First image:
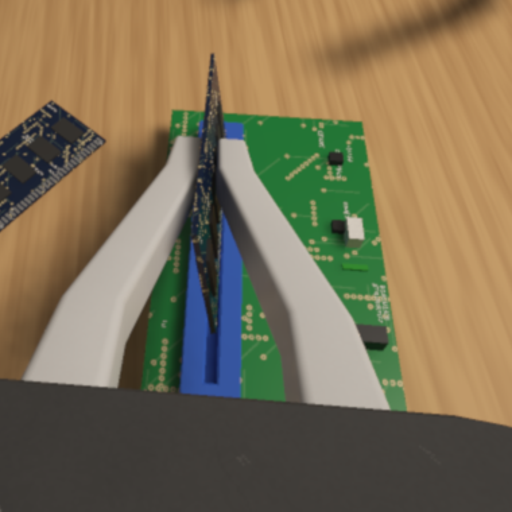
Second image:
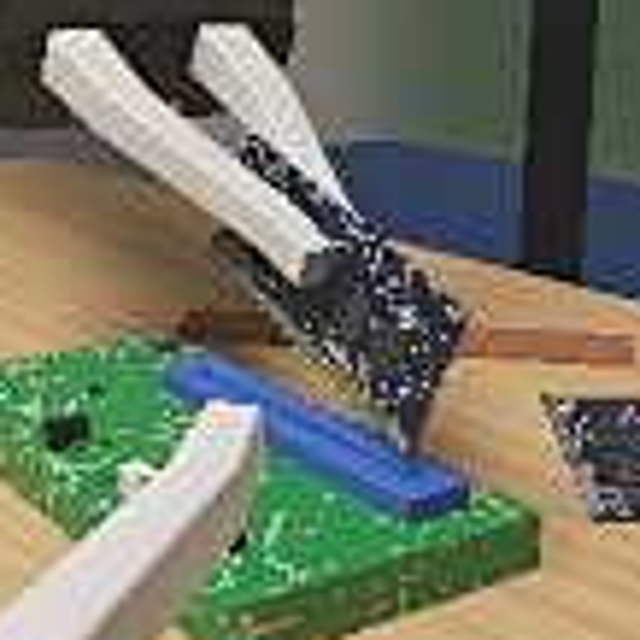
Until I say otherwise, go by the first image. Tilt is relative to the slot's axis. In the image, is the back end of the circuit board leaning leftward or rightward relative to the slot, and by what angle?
Leftward, 12°
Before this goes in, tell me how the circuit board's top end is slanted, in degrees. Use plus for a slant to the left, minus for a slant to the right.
+12°
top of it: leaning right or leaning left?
left
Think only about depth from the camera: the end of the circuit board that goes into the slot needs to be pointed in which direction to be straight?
Away from the camera
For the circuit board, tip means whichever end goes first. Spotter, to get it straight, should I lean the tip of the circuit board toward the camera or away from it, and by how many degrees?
Away from the camera, 17°
